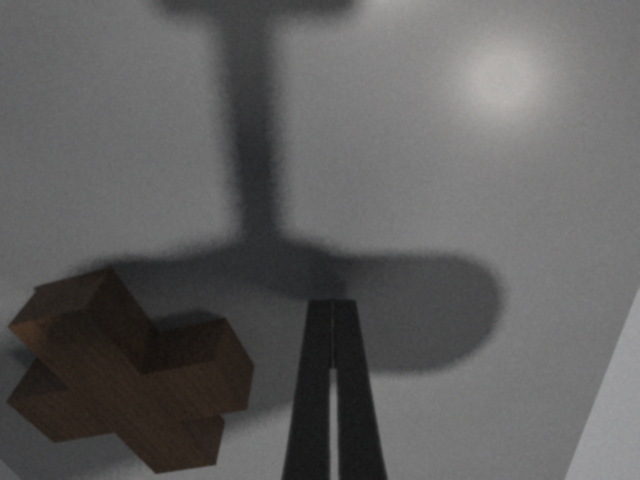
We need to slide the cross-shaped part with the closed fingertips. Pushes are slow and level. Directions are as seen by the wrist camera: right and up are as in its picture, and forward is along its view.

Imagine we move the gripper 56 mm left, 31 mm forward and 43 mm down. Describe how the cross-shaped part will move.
It slides, and turns clockwise by about 30° (seen from above).
